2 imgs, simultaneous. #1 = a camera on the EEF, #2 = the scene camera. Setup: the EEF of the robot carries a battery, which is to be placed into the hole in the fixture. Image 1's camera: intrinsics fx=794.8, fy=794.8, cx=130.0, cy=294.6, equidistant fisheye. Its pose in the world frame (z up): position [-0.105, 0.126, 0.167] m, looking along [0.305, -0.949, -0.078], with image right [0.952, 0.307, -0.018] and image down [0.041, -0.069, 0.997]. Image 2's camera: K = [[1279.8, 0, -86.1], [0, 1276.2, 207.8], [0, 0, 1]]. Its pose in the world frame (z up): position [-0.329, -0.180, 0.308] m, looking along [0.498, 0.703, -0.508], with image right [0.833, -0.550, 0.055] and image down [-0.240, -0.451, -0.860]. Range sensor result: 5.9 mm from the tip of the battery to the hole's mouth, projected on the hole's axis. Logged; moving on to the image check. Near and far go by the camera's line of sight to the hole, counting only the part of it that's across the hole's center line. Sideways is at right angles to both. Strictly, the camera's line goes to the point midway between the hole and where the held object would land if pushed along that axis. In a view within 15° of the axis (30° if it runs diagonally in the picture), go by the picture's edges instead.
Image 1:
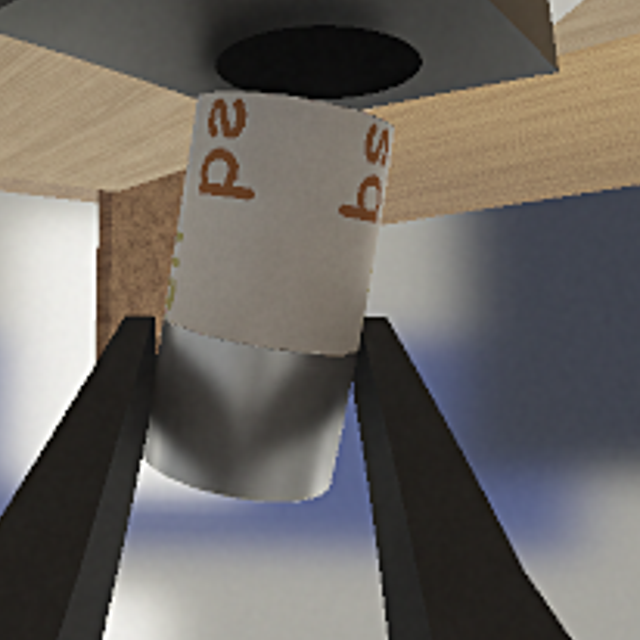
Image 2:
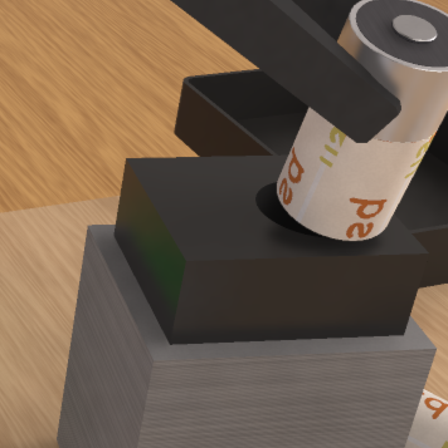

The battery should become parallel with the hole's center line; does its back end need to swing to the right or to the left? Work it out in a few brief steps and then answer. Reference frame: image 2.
Tip at x=332, y=201
50 mm back along its center line: x=397, y=65
If it were straight, that would be at x=372, y=43
The difference has a component of 28.4 px to the right
At about 3.93 px/mm, that's 28.4 / 3.93 = 7.2 mm
Its back end leans asin(7.2 / 50) = 8° that way, so its tip points to the left
Answer: Left
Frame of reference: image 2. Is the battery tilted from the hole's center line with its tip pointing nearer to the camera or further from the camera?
Further
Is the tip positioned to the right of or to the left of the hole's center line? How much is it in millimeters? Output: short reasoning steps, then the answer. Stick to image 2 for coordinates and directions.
Tip at x=332, y=201, hole at x=312, y=208
Gap along the axis ≈ 5.9 mm
Pushed straight in, it lands at x=327, y=218
Its miss has a component of 17.3 px to the right
Scale that way ≈ 3.54 px/mm
Offset = 17.3 / 3.54 = 4.9 mm
Answer: Right, 4.9 mm
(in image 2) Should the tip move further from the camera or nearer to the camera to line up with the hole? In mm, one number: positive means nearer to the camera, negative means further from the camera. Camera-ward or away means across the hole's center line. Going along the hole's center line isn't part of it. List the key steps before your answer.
Image 2: tip at x=332, y=201, hole at x=312, y=208
Image 1: tip at x=295, y=111, hole at x=318, y=67
Let g be the gap along the axis, d the offset away from image 2's camera, and s the offset to the right in image 2
s ≈ 4.9 mm
In image 2 it looks 3.1 mm out along the axis: 0.88 g + 0.47 d = 3.1
In image 1 it looks -4.1 mm across the axis (right is positive): 1.0 d + 0.05 s = -4.1
Solving: g = 5.8 mm, d = -4.3 mm
Answer: -4.3
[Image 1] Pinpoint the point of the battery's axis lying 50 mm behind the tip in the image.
x=247, y=406
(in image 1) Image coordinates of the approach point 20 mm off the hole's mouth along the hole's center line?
x=323, y=188
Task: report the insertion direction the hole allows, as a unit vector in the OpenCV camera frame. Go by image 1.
[0.02, -1.00, 0.08]
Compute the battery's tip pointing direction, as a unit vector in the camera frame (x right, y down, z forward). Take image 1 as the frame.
[0.15, -0.98, -0.11]
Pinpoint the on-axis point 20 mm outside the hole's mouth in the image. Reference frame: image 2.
x=327, y=148
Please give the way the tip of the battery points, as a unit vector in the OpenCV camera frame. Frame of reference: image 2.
[-0.12, 0.72, 0.68]
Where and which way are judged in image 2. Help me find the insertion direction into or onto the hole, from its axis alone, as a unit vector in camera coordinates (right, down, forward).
[-0.06, 0.86, 0.51]
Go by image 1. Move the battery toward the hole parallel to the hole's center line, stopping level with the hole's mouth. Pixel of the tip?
x=294, y=78
